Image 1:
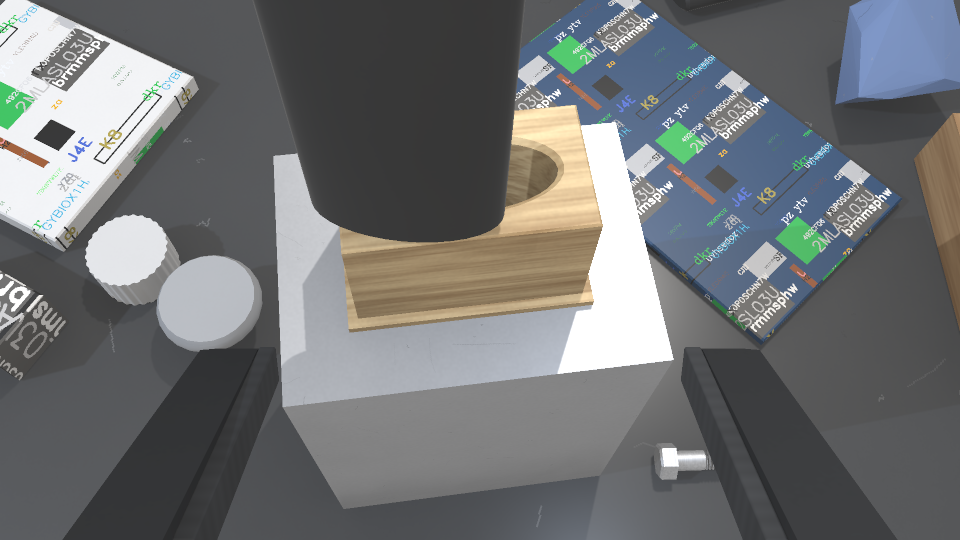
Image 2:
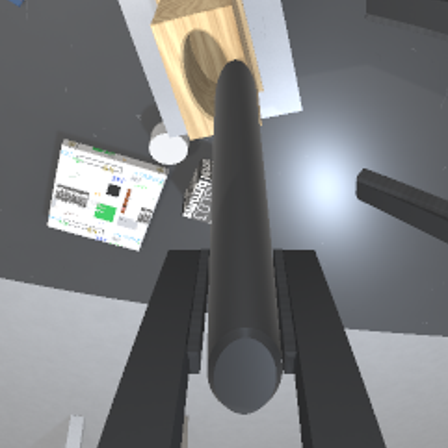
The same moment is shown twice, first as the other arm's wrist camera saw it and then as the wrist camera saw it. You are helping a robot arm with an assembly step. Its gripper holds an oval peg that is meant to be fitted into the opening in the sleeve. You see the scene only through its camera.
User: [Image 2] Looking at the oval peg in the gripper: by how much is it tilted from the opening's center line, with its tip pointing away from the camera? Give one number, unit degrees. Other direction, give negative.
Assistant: 0
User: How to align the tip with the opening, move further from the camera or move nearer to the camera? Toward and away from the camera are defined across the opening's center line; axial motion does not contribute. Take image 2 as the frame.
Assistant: Nearer
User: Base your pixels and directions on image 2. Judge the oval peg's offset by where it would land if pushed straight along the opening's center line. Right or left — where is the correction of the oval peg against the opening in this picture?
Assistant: Left
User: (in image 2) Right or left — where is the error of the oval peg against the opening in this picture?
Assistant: Right
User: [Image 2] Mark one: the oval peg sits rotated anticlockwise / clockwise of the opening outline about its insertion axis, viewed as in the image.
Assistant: clockwise
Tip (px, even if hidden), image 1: x=408, y=209
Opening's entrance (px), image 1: x=464, y=174
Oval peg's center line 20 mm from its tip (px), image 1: x=401, y=142
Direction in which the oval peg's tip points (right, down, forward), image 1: [-0.02, 0.44, 0.90]
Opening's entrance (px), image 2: x=209, y=77
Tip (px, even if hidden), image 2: x=235, y=102
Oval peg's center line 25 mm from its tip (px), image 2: x=237, y=145
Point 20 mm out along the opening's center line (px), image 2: x=206, y=108
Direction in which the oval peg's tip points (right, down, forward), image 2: [-0.02, -0.67, 0.75]
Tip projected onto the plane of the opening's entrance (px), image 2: x=235, y=100
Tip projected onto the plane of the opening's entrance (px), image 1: x=408, y=212
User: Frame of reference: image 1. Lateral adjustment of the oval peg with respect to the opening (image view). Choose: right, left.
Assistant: Right
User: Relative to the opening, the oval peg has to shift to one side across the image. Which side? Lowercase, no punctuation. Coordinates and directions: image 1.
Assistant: right
